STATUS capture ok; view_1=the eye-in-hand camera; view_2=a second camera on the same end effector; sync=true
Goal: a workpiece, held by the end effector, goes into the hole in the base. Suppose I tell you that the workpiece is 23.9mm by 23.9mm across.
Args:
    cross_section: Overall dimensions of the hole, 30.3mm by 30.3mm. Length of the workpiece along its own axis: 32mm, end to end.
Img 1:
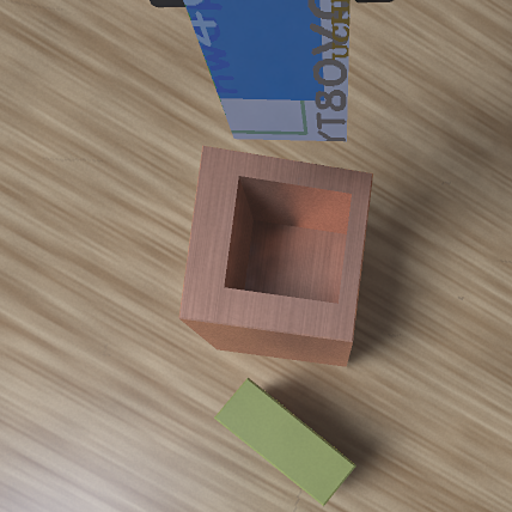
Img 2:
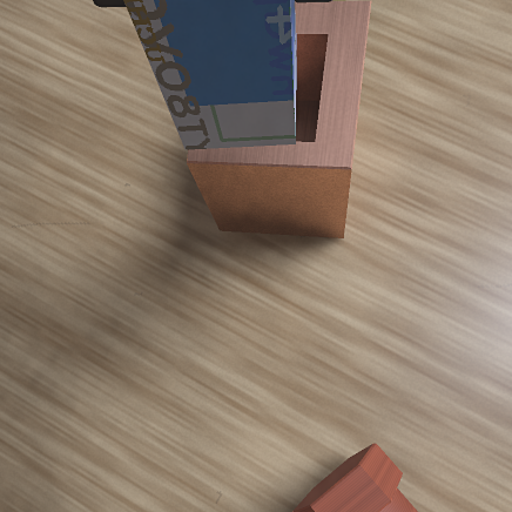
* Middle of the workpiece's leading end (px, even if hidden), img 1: [291, 85]
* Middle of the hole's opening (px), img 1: [288, 239]
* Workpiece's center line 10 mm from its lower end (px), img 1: [283, 32]
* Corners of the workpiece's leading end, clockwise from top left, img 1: [237, 29], [344, 32], [344, 141], [237, 138]
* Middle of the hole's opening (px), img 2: [266, 86]
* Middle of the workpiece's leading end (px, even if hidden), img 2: [241, 97]
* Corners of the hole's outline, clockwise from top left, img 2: [220, 33], [328, 33], [315, 142], [206, 138]
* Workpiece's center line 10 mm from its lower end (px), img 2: [230, 43]
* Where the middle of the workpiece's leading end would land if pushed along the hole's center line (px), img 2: [257, 166]
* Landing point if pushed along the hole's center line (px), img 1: [298, 158]
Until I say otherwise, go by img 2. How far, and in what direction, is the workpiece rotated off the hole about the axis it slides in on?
6.7 degrees counterclockwise
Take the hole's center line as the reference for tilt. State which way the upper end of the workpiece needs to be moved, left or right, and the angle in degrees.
Left, 2.4 degrees
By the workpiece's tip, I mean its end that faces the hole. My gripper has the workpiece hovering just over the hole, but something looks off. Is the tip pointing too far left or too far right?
Too far left.
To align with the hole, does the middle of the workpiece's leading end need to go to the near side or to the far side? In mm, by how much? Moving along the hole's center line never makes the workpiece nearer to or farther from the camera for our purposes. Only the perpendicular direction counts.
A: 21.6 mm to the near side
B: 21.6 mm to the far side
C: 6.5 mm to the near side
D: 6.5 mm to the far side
B
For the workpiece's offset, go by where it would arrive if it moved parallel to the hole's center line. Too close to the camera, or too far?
Too close.
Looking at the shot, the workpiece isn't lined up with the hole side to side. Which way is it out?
Left
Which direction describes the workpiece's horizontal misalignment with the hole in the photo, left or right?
Left
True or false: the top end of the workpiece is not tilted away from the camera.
False
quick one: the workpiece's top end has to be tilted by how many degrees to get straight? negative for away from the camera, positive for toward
+1.8°
